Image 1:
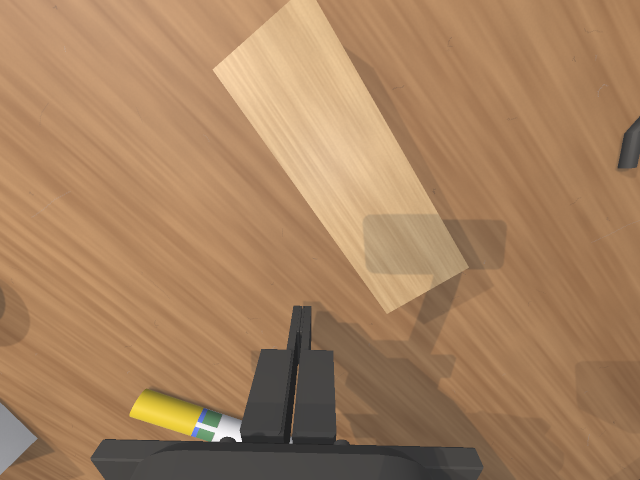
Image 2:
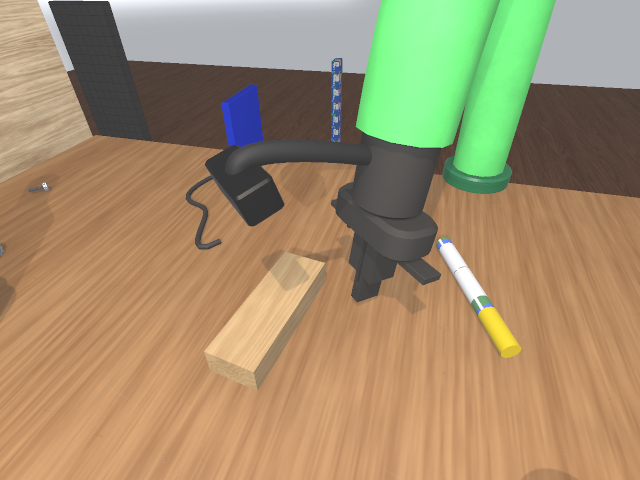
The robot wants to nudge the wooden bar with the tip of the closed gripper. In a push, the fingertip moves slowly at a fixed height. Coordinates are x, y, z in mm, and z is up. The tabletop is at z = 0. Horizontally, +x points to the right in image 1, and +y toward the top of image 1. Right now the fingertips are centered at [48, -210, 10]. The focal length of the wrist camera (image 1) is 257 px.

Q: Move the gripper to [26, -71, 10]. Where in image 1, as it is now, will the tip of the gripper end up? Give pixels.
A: [243, 28]

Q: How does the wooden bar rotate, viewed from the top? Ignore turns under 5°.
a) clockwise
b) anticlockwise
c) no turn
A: a
